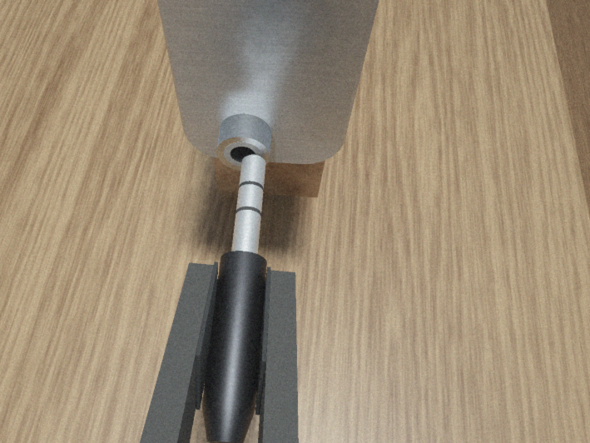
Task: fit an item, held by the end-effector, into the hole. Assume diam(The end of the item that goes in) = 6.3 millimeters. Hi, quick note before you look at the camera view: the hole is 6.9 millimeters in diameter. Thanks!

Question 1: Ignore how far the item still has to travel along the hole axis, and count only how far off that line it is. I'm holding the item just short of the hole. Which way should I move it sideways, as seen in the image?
Left.
